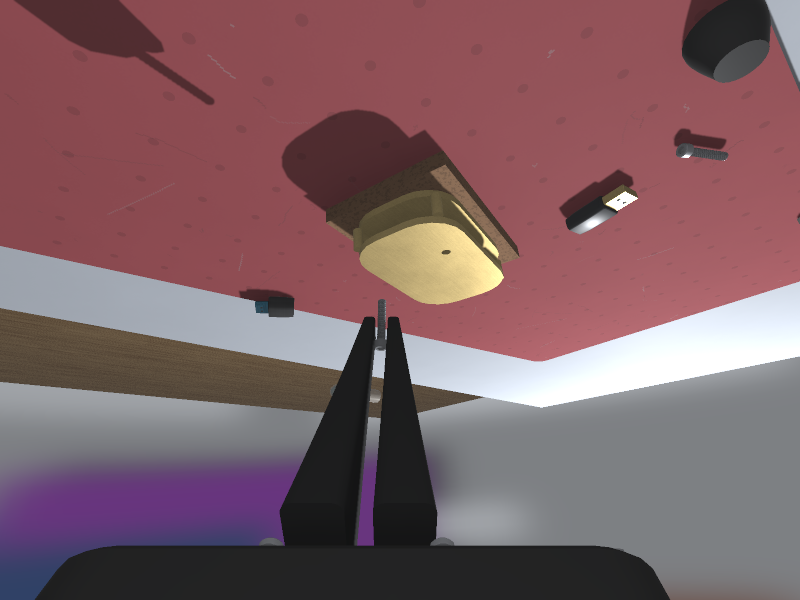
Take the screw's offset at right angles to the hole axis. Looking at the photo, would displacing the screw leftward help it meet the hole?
No
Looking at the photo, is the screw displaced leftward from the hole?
Yes
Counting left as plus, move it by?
-33.6 mm
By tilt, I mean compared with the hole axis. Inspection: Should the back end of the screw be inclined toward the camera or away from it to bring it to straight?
The back end should be inclined 4.9° away from the camera.
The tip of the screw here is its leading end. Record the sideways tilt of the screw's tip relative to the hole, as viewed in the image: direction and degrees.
Right, 3.6°
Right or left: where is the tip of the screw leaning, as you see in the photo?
right
